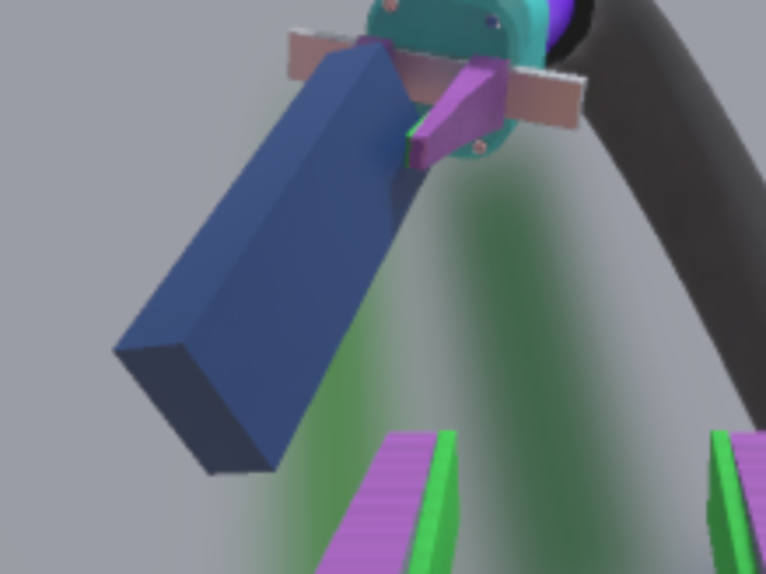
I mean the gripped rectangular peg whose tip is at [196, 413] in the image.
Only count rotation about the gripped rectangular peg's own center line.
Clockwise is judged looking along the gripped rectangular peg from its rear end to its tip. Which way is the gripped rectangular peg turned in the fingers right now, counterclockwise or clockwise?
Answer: clockwise
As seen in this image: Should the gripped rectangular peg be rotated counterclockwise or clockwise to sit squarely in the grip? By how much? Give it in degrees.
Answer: 23° clockwise
